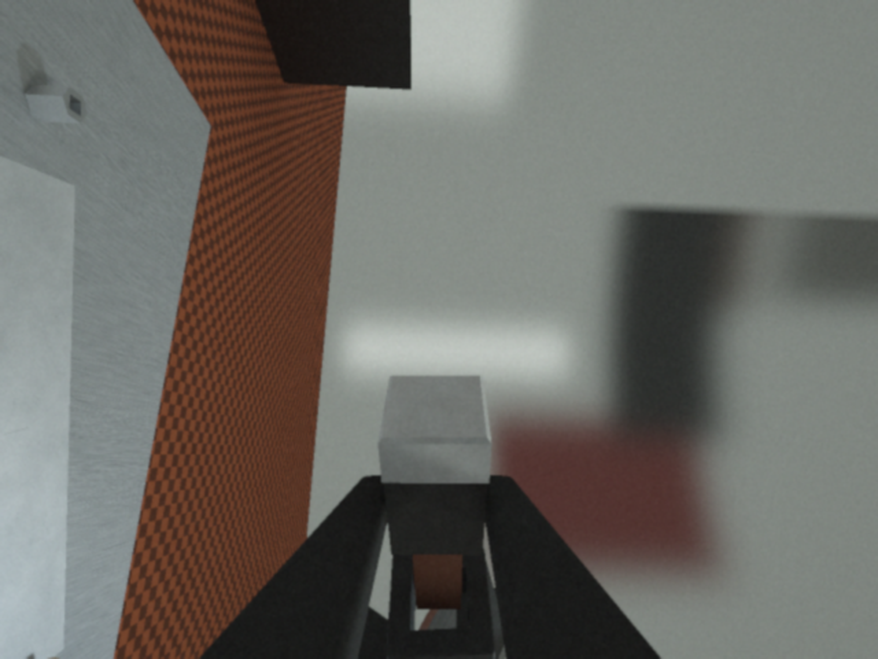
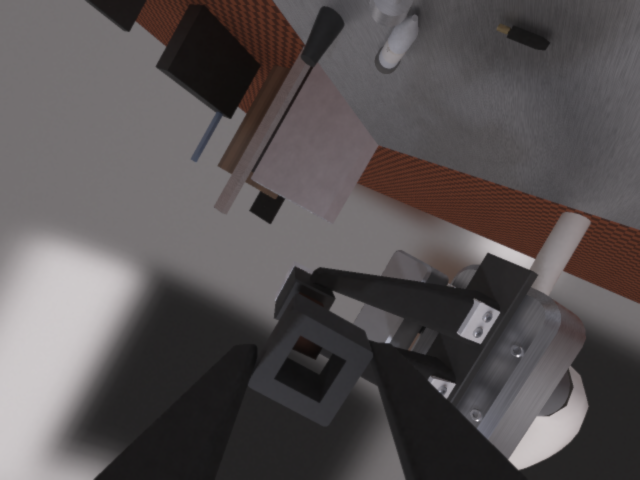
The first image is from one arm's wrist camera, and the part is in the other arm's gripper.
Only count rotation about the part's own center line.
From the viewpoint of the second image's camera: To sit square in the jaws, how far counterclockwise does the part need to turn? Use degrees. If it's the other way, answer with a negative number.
31

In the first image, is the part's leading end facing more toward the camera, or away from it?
toward

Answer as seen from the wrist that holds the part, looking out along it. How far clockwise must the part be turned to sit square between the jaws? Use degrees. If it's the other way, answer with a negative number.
-31

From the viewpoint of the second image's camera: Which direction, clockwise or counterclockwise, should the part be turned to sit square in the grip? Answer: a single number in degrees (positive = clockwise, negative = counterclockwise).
-31
